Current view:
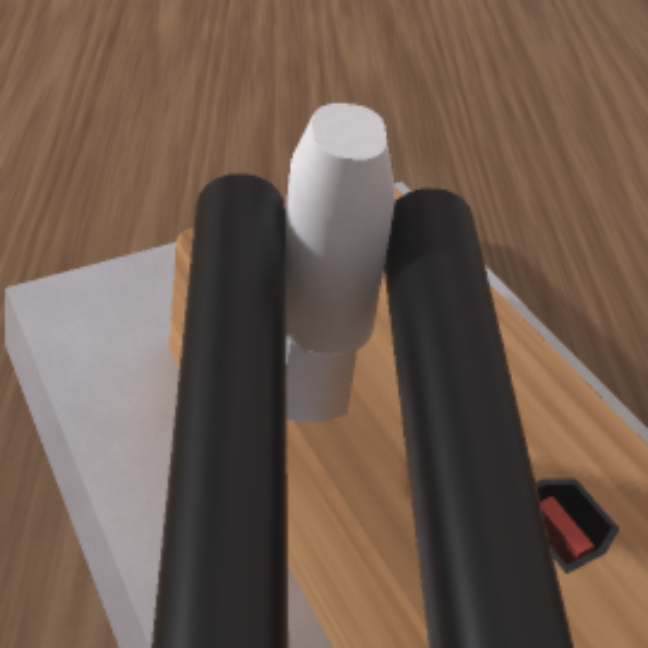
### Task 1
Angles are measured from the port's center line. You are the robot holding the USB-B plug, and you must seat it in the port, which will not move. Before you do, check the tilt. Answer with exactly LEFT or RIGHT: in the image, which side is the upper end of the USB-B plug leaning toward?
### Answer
RIGHT

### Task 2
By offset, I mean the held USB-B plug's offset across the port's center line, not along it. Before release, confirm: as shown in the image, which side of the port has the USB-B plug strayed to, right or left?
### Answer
Left

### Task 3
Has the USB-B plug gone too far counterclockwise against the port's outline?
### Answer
No

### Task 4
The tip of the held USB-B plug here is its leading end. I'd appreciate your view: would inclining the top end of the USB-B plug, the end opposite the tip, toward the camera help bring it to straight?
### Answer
No

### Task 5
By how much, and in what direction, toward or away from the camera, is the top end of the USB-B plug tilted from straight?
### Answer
5° toward the camera
